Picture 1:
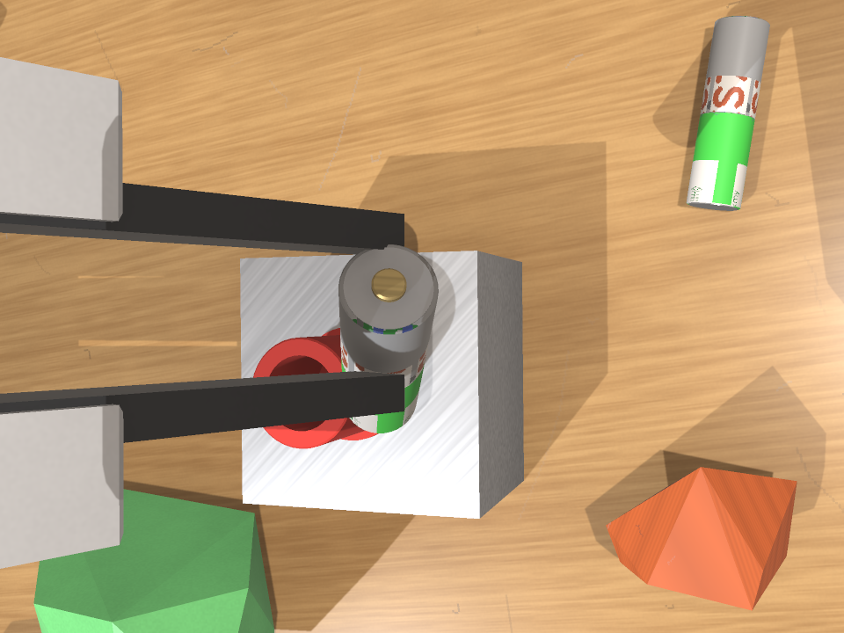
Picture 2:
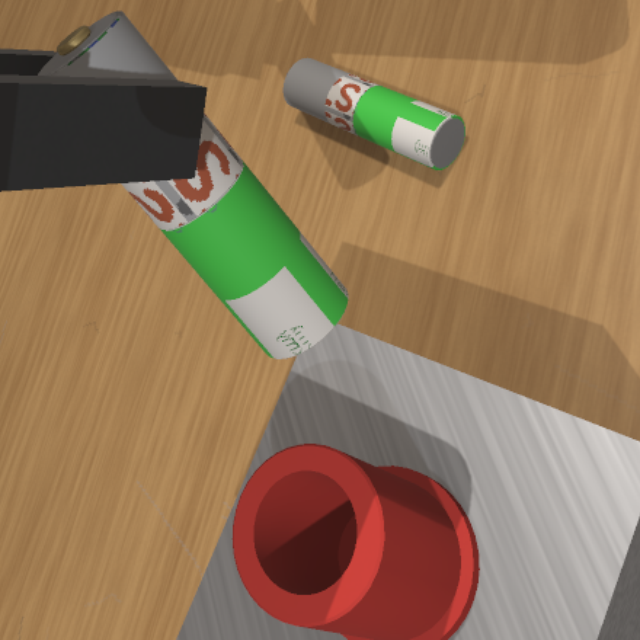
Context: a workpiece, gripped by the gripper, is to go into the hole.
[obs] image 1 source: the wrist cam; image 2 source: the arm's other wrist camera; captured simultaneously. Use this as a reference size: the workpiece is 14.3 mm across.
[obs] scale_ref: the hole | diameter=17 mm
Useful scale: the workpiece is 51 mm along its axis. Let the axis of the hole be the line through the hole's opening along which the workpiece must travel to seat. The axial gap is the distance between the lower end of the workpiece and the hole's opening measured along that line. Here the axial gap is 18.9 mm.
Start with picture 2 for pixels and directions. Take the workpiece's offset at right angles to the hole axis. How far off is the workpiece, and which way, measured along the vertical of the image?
26.6 mm toward the top
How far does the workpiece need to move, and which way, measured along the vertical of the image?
26.6 mm toward the bottom
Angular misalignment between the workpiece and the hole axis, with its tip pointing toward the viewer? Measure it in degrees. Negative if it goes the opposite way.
25
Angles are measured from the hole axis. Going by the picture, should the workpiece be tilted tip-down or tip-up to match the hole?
tip-up
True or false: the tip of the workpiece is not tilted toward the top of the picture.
True
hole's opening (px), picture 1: (300, 393)
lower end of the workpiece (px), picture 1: (380, 398)
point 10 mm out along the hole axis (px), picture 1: (278, 397)
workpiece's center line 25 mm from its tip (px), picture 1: (383, 351)
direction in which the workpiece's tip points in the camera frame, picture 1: [-0.07, 0.40, 0.91]
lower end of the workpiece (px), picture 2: (306, 322)
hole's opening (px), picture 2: (303, 531)
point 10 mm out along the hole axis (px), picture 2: (268, 520)
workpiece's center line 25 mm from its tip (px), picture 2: (197, 189)
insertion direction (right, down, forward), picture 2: [0.57, 0.43, 0.70]
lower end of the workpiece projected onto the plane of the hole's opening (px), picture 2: (367, 358)
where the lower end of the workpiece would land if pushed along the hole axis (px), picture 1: (412, 390)
